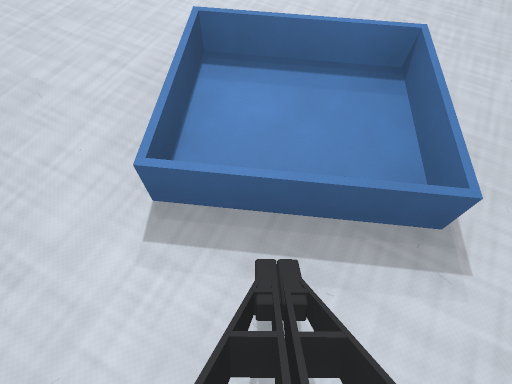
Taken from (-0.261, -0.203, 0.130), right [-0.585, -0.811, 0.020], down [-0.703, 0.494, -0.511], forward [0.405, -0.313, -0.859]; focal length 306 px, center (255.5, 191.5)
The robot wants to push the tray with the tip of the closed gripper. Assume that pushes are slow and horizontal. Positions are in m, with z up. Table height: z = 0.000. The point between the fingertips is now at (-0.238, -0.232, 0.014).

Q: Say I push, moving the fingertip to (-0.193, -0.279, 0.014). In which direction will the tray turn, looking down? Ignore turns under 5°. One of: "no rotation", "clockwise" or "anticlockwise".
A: no rotation

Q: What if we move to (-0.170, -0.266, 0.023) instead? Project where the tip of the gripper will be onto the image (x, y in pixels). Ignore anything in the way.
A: (247, 108)

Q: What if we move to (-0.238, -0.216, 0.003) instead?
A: (243, 297)
